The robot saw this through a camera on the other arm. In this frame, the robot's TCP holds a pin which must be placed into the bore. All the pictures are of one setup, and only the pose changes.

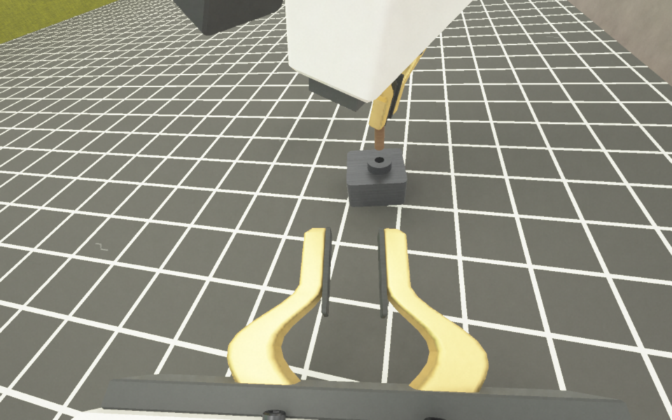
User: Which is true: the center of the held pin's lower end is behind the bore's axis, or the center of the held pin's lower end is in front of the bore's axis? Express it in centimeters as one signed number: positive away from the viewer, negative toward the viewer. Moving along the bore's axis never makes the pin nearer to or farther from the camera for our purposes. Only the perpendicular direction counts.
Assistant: 0.01

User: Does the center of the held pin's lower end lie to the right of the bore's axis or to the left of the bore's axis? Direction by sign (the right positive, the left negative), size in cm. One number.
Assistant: -0.01
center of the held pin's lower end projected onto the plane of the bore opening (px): (379, 159)

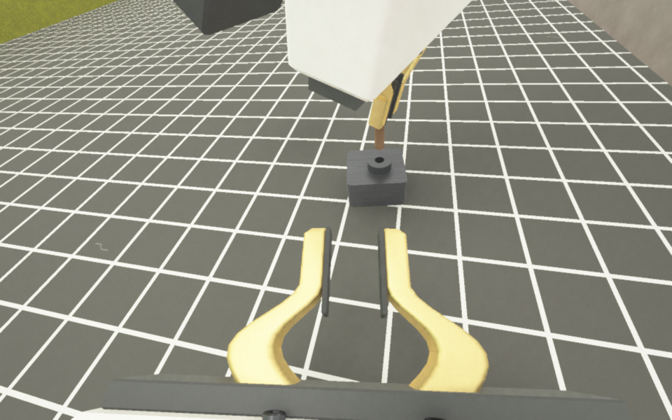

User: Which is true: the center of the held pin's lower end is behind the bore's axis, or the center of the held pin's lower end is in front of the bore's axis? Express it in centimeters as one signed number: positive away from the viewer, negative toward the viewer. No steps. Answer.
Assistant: 0.00

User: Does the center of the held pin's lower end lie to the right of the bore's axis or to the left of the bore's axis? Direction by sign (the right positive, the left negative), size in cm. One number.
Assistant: 0.00
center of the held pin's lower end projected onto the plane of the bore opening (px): (379, 159)

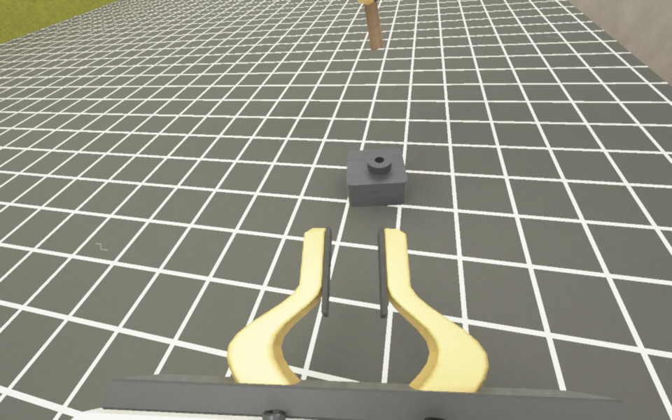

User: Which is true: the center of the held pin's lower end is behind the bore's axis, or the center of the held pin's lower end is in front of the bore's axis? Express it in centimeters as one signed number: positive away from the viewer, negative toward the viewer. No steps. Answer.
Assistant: 0.06

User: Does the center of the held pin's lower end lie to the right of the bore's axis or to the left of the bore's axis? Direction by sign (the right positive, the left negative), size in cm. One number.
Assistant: -0.13
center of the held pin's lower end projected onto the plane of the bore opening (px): (377, 159)

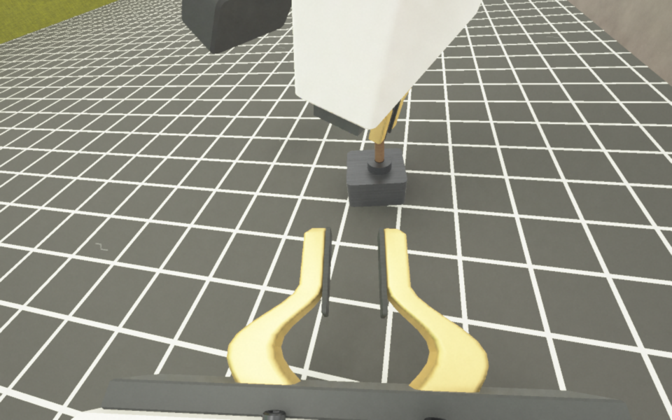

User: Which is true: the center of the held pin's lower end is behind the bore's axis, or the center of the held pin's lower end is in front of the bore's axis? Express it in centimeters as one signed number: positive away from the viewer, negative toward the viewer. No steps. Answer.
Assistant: 0.00

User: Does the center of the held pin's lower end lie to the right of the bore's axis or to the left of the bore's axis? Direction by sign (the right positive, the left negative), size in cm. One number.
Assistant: 0.00
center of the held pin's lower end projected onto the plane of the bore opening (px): (379, 159)

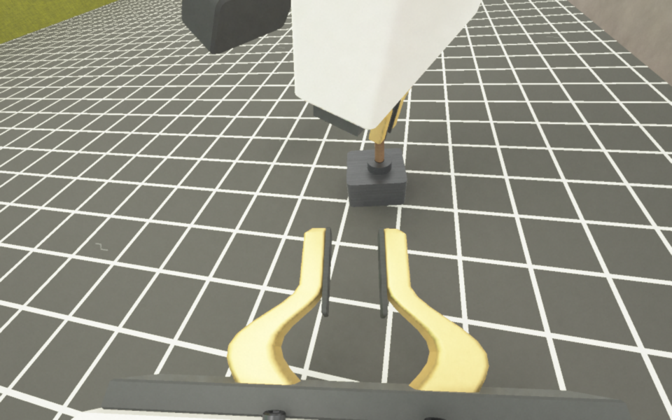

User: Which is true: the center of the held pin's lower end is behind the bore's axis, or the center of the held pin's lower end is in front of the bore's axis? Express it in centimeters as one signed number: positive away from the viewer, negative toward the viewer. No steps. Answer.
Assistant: 0.00

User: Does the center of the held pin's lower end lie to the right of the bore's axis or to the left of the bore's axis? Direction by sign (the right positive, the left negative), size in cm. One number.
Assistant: 0.00
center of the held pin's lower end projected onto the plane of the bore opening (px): (379, 159)

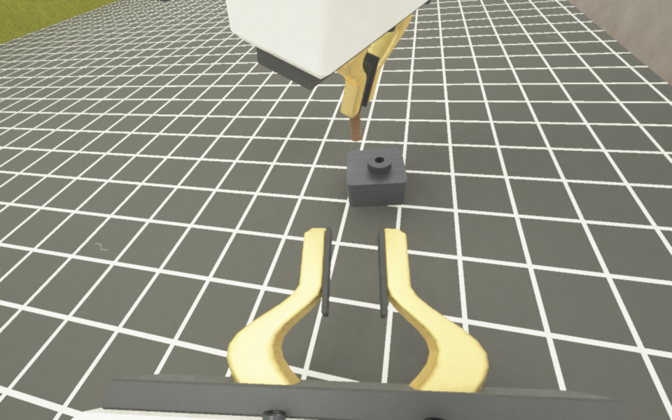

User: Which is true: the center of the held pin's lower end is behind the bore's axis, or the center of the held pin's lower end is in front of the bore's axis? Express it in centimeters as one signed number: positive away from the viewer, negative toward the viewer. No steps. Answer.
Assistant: -0.71

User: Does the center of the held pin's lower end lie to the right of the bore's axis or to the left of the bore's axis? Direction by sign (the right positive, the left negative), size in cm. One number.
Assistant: -1.35
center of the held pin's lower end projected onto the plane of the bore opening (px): (358, 168)

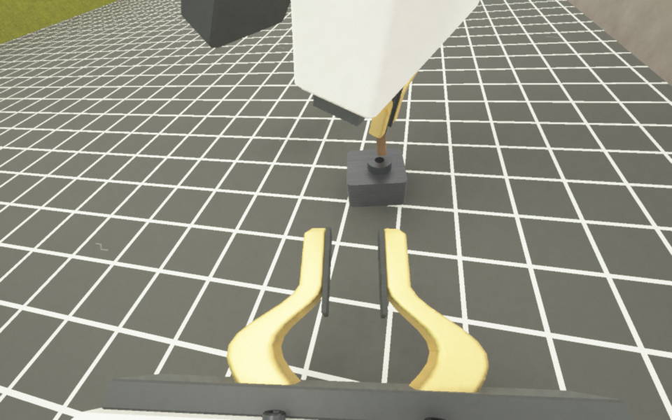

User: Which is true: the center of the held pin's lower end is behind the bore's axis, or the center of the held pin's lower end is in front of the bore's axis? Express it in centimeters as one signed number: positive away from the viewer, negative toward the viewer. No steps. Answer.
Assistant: 0.26

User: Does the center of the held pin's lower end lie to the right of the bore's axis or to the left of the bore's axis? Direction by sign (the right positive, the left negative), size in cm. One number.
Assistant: 0.15
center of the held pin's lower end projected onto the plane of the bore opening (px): (381, 157)

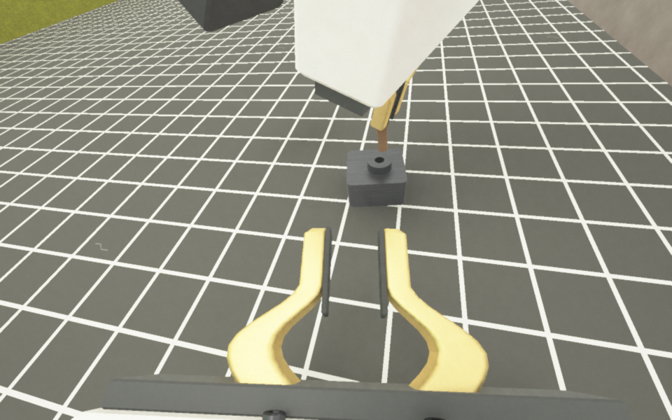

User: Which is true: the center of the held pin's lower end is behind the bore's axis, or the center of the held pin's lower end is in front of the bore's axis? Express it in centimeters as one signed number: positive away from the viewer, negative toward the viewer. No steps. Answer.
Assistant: -0.10

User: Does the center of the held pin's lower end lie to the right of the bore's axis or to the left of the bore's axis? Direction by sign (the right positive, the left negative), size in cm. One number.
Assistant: 0.22
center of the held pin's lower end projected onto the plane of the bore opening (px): (382, 160)
